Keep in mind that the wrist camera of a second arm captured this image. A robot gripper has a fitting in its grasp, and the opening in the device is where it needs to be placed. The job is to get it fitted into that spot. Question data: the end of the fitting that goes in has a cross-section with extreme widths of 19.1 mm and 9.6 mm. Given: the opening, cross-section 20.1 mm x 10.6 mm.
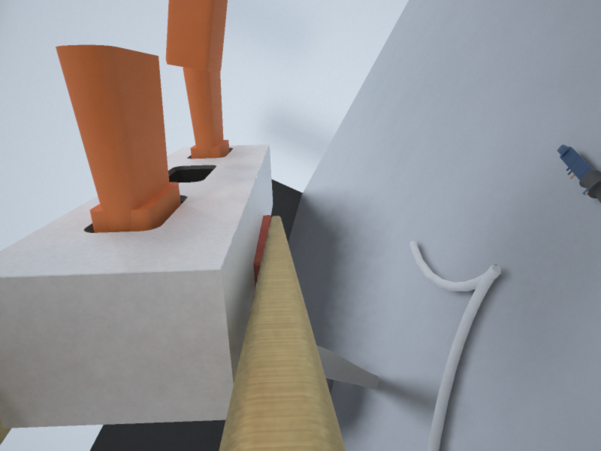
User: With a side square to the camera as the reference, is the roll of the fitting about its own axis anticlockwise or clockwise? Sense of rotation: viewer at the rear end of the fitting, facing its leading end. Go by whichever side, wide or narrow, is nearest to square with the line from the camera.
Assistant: Clockwise
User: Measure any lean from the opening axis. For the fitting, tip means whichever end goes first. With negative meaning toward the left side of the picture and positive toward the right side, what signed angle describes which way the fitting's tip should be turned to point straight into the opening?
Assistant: +10.8°
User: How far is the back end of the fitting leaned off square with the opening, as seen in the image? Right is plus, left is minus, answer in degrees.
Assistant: 10.8°
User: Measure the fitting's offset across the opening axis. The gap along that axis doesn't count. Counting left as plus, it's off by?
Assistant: -5 mm
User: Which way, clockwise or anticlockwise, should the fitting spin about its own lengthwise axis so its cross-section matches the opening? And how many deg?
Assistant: 0.0°
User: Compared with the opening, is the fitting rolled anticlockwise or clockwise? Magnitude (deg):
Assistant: 0.0°
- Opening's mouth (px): (187, 173)
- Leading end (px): (195, 69)
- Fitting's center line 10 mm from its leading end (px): (198, 24)
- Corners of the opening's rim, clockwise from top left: (154, 182), (177, 166), (214, 165), (199, 181)
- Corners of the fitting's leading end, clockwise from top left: (165, 64), (185, 67), (220, 73), (206, 71)
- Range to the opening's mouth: 11.0 cm
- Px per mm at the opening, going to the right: 4.0
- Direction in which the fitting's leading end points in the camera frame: [-0.16, 0.93, 0.32]
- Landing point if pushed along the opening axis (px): (206, 170)
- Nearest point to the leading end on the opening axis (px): (174, 69)
